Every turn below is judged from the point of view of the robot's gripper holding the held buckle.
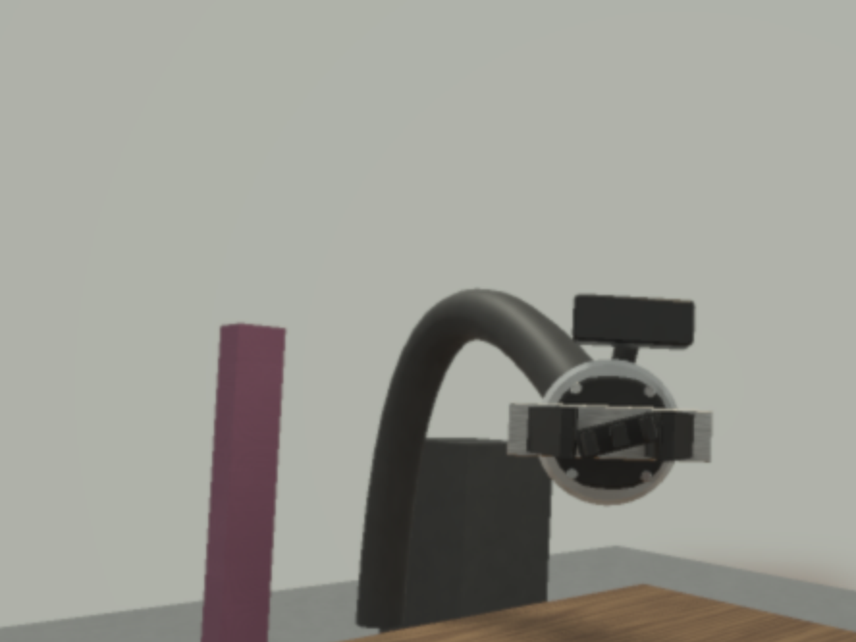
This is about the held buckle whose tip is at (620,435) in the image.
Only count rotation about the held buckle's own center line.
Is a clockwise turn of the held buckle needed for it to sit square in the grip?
no
